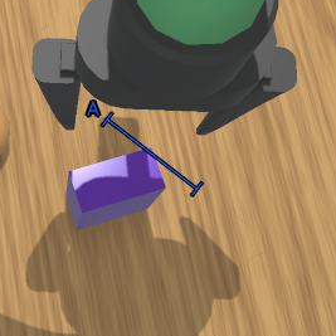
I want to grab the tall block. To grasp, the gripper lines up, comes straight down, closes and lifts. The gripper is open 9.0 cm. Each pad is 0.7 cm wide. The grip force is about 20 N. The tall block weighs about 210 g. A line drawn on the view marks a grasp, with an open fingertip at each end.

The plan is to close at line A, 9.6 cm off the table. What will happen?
It slips out as the fingers close.
